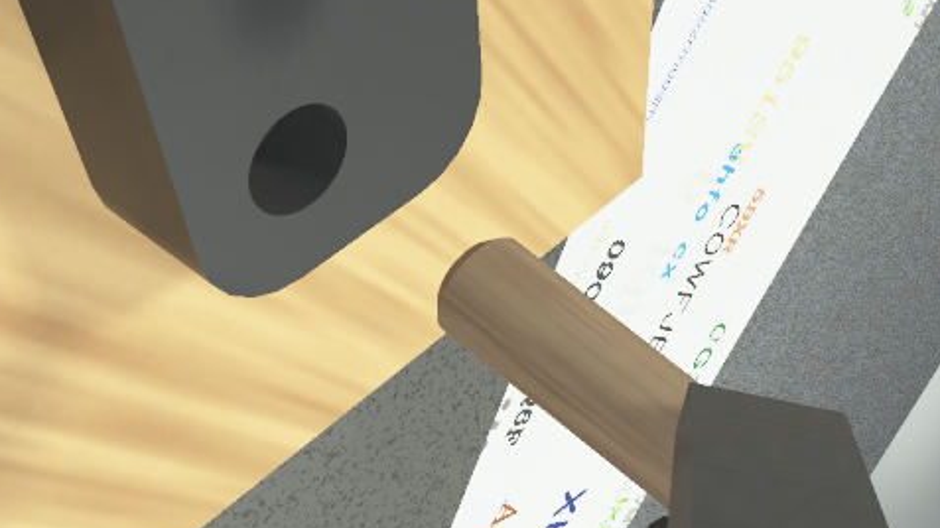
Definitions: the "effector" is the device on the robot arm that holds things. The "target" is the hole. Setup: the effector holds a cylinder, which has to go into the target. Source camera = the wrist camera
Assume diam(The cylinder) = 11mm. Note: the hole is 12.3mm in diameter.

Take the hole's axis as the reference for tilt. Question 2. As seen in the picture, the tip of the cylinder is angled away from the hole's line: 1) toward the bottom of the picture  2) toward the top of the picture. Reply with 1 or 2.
2
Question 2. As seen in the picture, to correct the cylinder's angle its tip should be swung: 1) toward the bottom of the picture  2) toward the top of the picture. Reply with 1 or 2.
1
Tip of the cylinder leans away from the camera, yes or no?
No
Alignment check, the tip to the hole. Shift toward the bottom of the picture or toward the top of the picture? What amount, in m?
0.0001 m down
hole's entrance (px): (299, 160)
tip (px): (468, 276)
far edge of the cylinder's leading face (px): (484, 287)
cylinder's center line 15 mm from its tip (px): (588, 370)
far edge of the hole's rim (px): (331, 183)
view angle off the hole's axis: 54°
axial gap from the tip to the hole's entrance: 0.0223 m
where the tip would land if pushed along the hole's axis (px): (296, 156)
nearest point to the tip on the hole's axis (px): (470, 279)
